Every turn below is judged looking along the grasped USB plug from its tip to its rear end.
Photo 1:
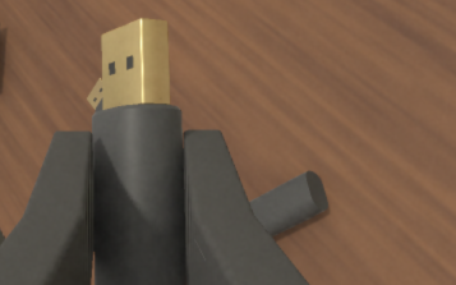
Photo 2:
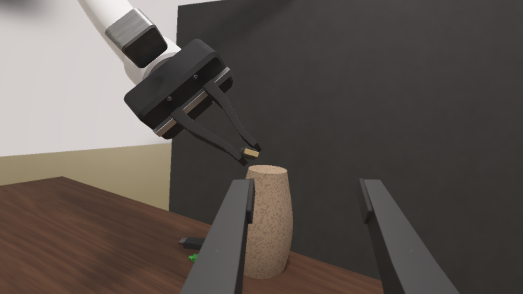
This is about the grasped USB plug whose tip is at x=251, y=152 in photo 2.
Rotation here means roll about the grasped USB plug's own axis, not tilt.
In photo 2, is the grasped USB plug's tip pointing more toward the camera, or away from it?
toward

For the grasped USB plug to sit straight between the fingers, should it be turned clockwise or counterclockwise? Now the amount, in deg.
clockwise, 30°

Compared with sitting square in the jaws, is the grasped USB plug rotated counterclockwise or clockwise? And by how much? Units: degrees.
counterclockwise, 30°
